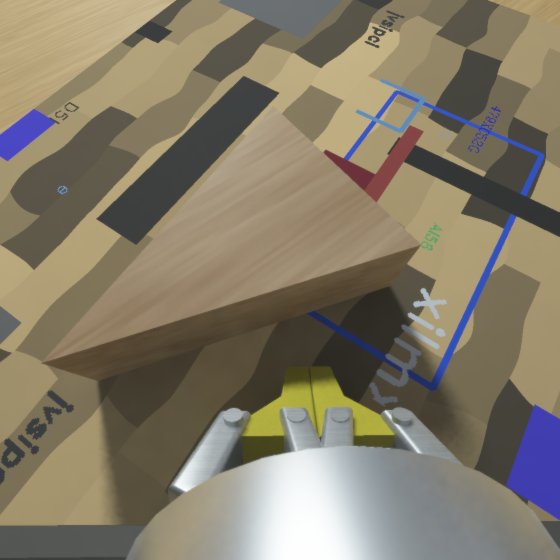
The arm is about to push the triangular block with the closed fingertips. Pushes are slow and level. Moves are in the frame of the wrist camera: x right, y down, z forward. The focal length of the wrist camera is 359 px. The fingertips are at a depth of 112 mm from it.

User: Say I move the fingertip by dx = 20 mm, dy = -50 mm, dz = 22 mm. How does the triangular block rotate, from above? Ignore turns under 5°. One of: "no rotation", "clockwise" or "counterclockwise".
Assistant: counterclockwise

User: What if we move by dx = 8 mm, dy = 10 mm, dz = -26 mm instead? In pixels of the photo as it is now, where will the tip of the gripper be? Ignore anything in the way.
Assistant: (350, 461)
